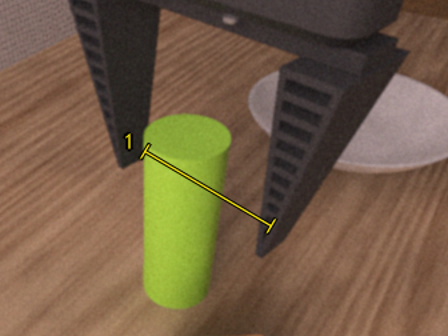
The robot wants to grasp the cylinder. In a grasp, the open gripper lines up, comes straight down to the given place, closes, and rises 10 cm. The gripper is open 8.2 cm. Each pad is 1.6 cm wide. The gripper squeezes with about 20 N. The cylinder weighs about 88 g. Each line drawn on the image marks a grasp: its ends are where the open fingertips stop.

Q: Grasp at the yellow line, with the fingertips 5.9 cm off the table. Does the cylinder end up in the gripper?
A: Yes
